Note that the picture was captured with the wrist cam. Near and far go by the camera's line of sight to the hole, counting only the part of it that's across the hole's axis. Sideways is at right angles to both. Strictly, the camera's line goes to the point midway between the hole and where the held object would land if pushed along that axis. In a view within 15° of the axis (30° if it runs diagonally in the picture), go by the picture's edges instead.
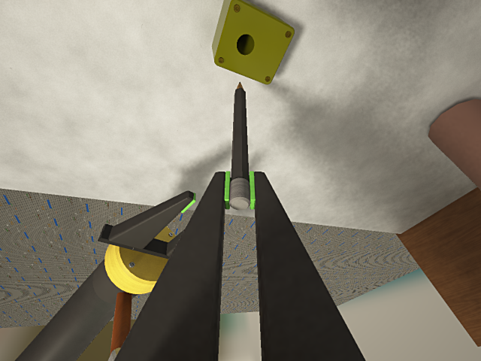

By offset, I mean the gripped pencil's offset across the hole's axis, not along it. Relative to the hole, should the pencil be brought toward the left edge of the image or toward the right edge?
It should be brought toward the right edge.
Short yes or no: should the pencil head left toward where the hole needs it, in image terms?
No
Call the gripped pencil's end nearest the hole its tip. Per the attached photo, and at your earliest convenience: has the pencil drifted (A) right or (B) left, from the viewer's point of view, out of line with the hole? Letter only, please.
B
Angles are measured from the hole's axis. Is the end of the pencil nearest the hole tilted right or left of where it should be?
right
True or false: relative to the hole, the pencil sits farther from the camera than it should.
True
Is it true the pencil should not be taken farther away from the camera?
Yes
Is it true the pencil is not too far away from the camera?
No
